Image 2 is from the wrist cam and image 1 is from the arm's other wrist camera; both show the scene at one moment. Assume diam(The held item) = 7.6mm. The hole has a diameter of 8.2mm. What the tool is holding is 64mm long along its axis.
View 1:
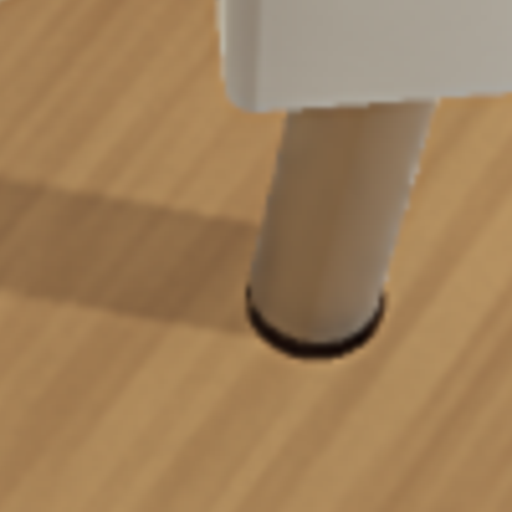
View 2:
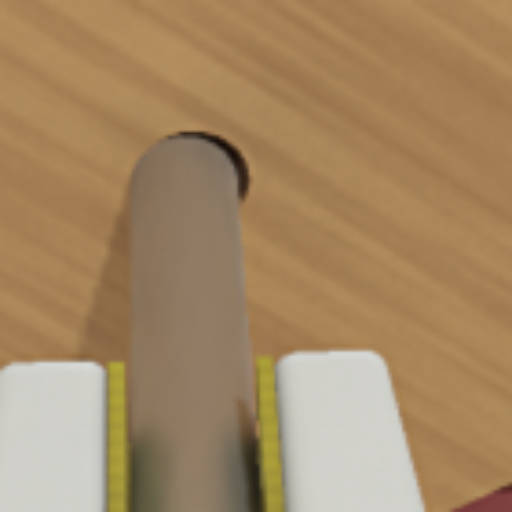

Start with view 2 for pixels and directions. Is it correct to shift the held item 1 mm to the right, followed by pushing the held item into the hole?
No. Swing the held item's rear end 6° further from the camera, pivoting on its tip. Then make that move, and push it straight in.
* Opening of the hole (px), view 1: [315, 300]
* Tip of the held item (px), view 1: [314, 285]
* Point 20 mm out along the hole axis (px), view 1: [327, 101]
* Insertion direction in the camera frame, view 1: [-0.03, 0.61, 0.79]
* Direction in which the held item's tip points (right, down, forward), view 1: [-0.14, 0.61, 0.78]
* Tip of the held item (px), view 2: [183, 185]
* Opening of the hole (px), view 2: [192, 180]
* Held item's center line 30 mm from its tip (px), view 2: [191, 405]
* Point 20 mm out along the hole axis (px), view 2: [199, 347]
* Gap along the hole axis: 1 mm
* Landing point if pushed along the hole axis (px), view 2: [183, 181]
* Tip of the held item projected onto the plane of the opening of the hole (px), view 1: [314, 290]
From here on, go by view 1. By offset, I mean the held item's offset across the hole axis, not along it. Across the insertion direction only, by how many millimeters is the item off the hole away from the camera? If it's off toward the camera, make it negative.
+1 mm
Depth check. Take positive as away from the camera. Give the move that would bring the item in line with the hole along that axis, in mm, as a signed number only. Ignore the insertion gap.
-1
